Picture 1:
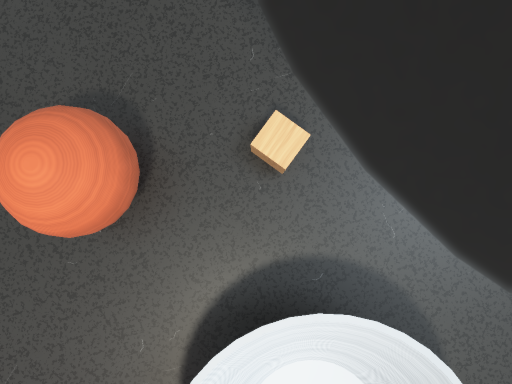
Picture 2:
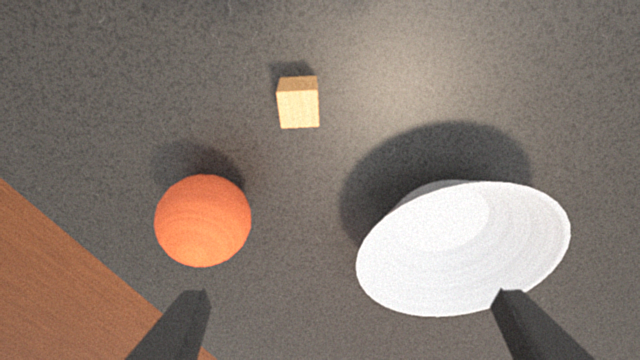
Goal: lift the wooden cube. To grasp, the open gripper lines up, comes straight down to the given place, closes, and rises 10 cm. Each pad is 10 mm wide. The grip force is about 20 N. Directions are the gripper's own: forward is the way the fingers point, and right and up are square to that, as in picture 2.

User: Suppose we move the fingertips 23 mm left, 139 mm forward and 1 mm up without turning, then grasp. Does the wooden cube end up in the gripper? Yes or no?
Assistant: Yes
